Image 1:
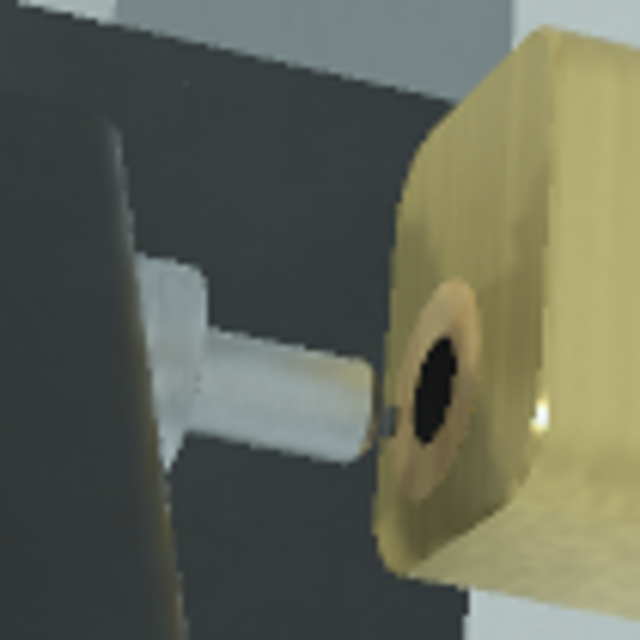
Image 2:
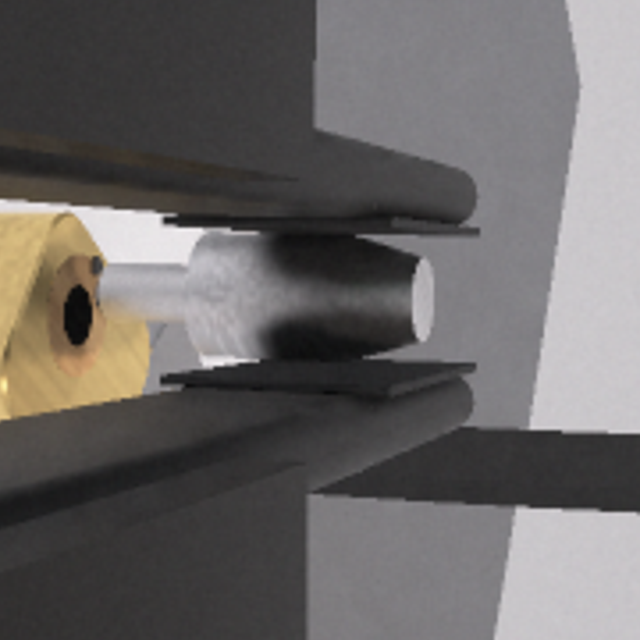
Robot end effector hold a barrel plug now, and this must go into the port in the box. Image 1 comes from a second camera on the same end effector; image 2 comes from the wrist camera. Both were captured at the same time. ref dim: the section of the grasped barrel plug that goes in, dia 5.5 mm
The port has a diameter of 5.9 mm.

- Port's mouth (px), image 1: [434, 389]
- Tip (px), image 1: [368, 415]
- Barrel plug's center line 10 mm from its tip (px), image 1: [189, 378]
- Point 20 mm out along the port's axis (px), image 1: [72, 313]
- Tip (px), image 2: [104, 291]
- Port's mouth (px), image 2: [77, 315]
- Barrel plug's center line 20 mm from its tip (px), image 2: [301, 296]
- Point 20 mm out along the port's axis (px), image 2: [271, 322]
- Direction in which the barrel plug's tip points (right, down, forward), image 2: [-0.96, -0.02, 0.26]
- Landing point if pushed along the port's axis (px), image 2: [77, 290]
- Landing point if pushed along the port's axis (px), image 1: [419, 426]
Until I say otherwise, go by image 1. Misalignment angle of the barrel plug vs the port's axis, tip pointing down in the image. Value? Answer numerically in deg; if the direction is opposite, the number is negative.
0
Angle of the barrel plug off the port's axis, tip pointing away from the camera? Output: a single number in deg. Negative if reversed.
0
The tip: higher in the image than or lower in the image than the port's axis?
Lower
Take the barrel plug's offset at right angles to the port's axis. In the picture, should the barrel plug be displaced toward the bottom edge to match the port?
No
